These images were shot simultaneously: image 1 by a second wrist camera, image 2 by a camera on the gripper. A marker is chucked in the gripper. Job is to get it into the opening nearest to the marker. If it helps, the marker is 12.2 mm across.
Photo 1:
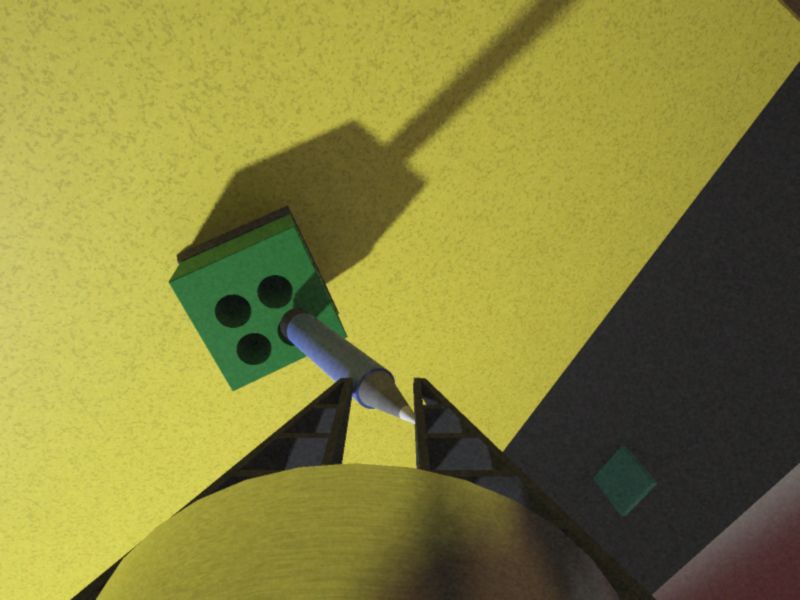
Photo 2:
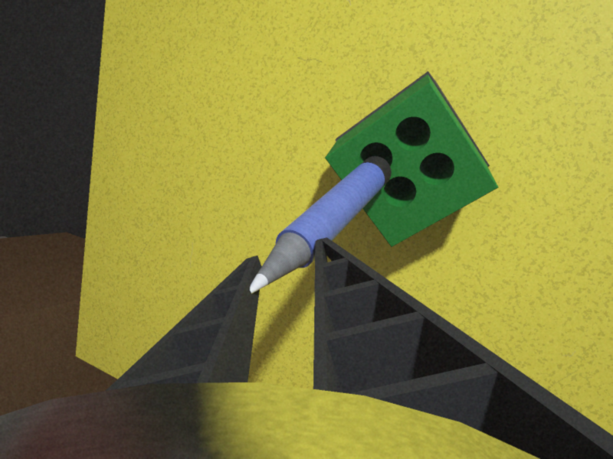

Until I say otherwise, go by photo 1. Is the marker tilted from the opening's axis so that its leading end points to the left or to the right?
left

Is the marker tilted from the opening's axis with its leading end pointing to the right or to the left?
left

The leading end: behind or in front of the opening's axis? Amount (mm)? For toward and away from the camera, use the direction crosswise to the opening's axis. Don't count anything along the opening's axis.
3.9 mm in front
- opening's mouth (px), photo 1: (294, 330)
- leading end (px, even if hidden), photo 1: (295, 322)
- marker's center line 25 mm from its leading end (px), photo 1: (320, 343)
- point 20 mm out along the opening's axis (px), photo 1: (298, 349)
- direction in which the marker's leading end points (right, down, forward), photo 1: [-0.50, -0.25, 0.83]
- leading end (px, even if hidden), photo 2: (377, 170)
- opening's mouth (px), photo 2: (376, 158)
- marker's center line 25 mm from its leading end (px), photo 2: (351, 194)
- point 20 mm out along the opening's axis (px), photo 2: (371, 173)
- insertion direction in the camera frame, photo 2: [0.23, -0.41, 0.88]
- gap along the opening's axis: 3.1 mm
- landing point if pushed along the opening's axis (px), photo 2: (377, 168)
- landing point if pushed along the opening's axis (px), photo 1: (294, 320)

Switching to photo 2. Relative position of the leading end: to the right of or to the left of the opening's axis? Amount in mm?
1.8 mm right

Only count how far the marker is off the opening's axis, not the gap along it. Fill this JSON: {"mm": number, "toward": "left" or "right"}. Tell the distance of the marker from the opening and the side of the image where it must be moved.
{"mm": 1.8, "toward": "left"}

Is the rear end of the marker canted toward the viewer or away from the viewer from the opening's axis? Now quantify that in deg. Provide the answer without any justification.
8° away

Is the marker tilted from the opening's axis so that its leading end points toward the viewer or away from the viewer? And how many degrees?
8° toward
